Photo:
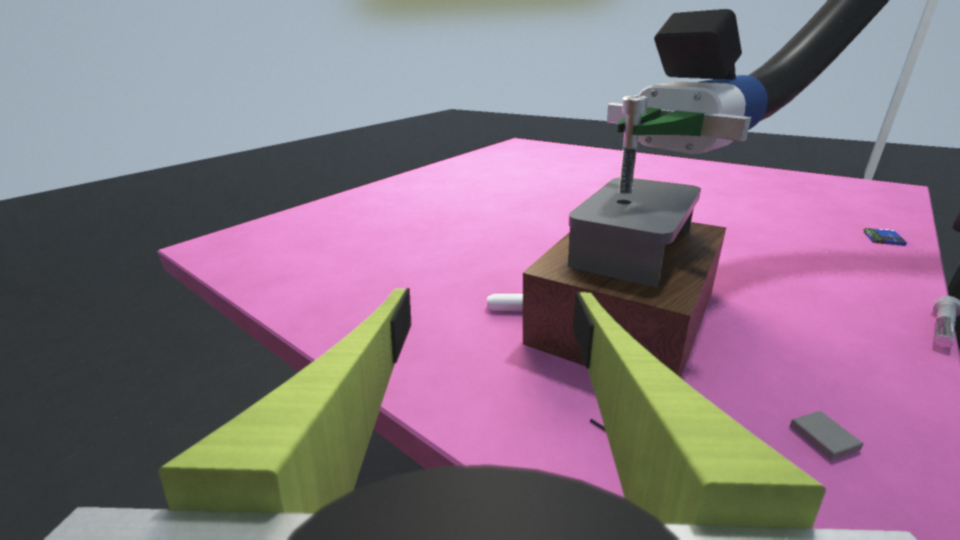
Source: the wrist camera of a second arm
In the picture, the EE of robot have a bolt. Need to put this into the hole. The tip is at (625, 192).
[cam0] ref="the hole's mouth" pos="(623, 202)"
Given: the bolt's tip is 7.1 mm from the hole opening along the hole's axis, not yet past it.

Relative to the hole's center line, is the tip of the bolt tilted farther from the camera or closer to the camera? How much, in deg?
0°
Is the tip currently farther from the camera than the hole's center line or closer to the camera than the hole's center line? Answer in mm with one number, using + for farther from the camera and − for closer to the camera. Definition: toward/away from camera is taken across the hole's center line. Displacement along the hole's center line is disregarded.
0.1
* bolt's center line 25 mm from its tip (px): (628, 157)
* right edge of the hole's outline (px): (631, 202)
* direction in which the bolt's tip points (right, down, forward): [0.04, 0.88, 0.47]
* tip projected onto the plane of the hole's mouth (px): (624, 201)
